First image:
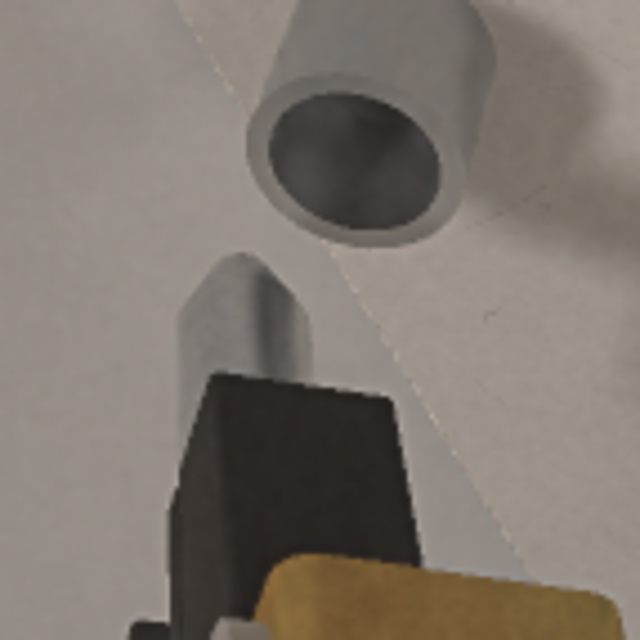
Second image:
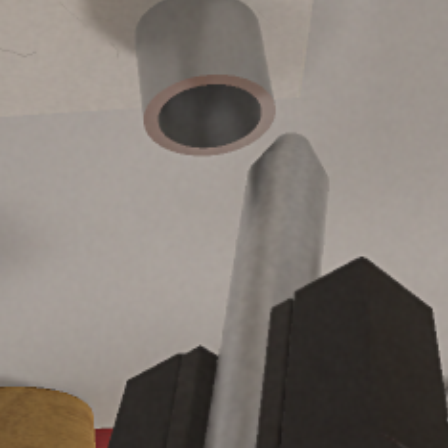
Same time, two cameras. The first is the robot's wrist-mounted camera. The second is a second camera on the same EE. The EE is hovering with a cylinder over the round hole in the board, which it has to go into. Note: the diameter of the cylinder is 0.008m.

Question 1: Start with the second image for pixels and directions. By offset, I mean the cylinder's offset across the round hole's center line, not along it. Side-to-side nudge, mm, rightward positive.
-7.6 mm
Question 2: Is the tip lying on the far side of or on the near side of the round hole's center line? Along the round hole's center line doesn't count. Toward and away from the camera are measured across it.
Near side
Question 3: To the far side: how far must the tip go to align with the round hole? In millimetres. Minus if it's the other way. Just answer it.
0.8
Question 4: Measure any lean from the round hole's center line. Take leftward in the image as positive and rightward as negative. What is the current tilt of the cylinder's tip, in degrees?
-13.6°
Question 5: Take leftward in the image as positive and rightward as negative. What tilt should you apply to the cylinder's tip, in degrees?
13.6°
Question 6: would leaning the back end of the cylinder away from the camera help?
yes
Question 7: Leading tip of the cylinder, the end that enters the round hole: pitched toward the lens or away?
Away
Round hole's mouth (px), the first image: (354, 163)
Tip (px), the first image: (240, 276)
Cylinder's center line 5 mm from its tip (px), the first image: (242, 335)
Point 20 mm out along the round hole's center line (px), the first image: (275, 405)
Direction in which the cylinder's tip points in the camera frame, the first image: [0.01, -0.52, 0.85]
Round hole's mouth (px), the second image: (210, 117)
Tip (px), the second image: (292, 145)
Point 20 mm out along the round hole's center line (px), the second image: (236, 288)
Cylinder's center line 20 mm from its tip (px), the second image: (272, 312)
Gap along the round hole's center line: 5.7 mm
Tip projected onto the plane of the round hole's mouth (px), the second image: (284, 100)
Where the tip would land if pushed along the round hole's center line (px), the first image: (262, 213)
